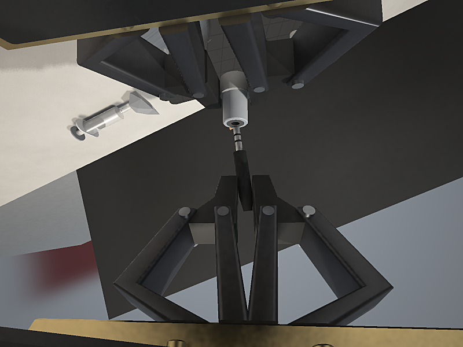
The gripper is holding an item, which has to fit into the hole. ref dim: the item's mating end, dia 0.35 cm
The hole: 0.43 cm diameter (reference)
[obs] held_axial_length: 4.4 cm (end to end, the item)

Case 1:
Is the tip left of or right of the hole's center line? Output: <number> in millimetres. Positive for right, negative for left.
0.4
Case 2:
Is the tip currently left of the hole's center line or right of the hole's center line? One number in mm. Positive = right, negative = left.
0.4
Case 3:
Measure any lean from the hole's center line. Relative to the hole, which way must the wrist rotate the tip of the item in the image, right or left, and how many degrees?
Right, 7 degrees
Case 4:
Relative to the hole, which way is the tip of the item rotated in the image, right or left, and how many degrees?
Left, 7 degrees
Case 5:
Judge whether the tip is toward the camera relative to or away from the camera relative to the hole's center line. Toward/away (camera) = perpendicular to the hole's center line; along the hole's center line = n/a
away
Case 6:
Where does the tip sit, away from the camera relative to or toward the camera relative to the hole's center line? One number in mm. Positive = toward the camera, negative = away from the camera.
-4.3
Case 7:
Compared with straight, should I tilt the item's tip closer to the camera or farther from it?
Closer to the camera.
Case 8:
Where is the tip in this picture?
[236, 127]
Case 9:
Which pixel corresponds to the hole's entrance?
[235, 123]
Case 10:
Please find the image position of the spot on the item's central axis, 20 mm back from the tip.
[241, 163]
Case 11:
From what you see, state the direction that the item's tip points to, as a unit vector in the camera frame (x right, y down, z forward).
[-0.13, -0.97, 0.22]
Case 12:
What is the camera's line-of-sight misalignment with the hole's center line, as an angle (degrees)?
67°
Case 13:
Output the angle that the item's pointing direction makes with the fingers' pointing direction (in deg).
39°
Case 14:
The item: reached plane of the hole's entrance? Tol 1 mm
yes
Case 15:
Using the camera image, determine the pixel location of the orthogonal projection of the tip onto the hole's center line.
[235, 124]
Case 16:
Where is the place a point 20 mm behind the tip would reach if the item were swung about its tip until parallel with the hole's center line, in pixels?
[236, 164]
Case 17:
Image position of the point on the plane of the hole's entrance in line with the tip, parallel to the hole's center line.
[236, 126]
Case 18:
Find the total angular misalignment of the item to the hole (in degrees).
7°
